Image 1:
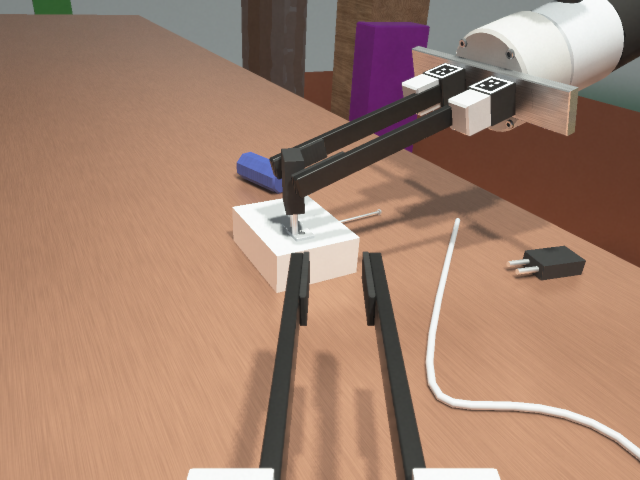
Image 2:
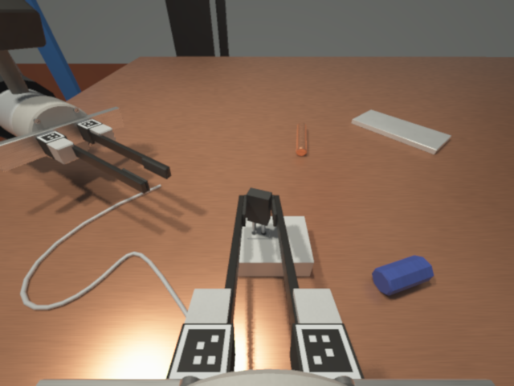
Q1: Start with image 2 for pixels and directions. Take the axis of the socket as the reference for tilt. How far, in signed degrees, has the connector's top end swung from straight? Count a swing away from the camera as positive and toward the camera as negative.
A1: +3°
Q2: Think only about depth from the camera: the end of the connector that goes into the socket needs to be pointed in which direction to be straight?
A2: Away from the camera
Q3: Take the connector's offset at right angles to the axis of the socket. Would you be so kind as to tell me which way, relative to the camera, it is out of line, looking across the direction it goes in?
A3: Away from the camera
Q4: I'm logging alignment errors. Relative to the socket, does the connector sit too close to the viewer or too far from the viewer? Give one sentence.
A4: It sits too far from the viewer.
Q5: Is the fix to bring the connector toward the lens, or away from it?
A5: Toward the lens, 2 mm.
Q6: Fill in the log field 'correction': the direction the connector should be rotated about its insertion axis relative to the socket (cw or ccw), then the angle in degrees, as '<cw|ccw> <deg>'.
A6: ccw 20
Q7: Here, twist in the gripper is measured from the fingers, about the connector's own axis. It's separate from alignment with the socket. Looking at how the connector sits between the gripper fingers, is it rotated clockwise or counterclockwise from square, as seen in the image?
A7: Clockwise
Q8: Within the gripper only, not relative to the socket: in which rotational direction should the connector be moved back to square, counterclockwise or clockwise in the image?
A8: Counterclockwise
